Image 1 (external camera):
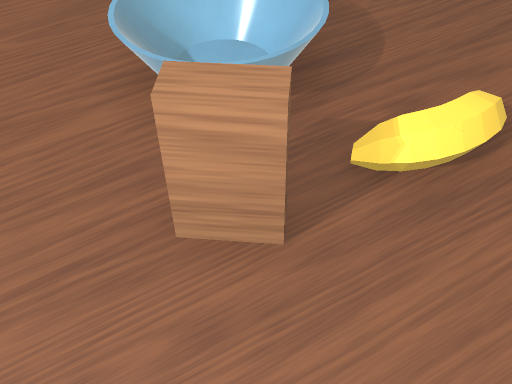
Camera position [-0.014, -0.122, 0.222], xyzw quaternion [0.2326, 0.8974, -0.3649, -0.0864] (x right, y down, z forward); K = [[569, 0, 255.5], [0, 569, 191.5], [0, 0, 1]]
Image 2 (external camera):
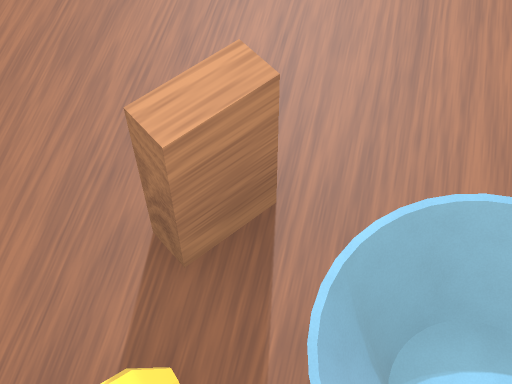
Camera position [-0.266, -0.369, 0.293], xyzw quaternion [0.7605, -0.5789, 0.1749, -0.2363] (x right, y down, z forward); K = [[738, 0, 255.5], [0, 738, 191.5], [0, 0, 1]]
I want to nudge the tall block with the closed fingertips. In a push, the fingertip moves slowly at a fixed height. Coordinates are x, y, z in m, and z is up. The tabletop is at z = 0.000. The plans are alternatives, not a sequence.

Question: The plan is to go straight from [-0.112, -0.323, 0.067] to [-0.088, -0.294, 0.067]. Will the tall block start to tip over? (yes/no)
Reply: yes

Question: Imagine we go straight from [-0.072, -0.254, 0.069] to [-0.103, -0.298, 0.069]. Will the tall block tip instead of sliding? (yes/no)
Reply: yes
